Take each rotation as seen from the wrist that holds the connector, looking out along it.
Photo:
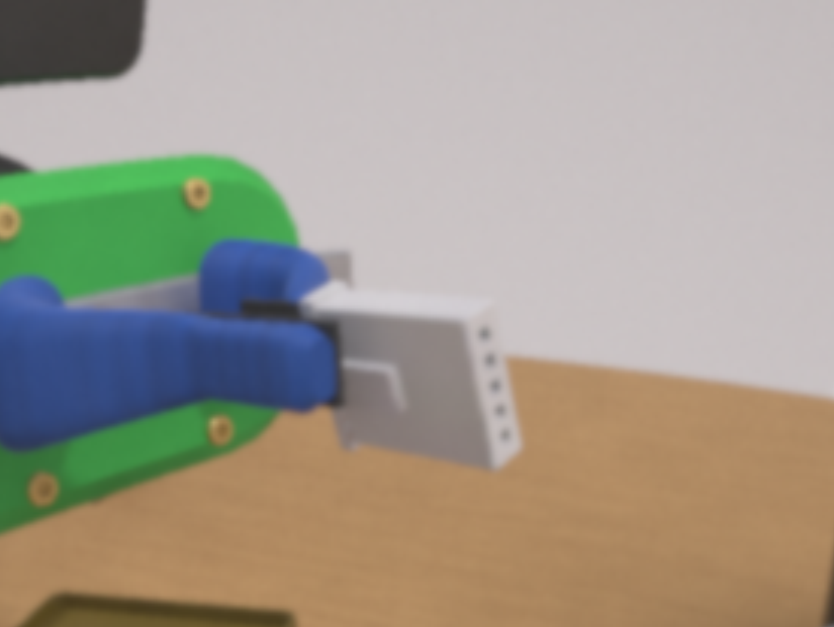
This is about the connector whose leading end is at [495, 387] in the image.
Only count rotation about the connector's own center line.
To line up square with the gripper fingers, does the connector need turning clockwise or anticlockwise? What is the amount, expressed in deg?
anticlockwise, 15 degrees
